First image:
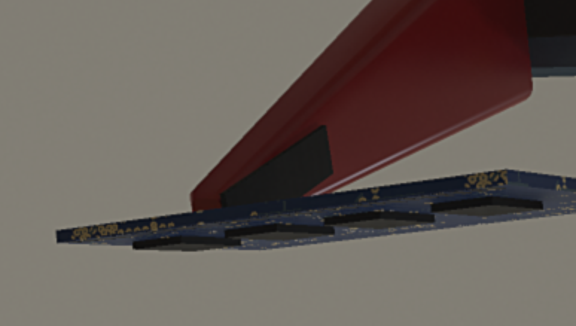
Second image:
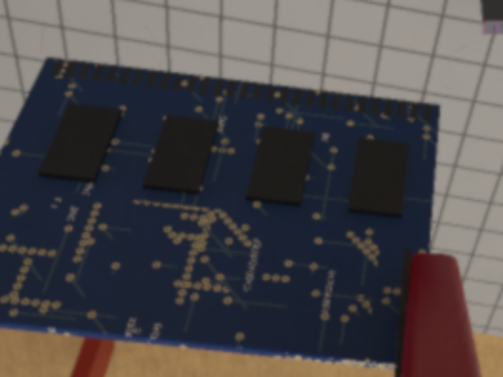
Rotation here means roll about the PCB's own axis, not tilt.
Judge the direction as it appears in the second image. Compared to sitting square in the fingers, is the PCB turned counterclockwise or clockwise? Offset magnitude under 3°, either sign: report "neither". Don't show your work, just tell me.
clockwise
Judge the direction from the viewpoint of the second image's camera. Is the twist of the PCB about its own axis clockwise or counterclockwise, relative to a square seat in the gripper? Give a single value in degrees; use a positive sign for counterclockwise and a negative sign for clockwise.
-7.0
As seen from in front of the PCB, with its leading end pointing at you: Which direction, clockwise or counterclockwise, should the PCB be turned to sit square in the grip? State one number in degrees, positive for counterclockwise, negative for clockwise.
-7.0
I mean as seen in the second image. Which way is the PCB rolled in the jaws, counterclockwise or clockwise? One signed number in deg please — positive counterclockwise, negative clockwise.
-7.0
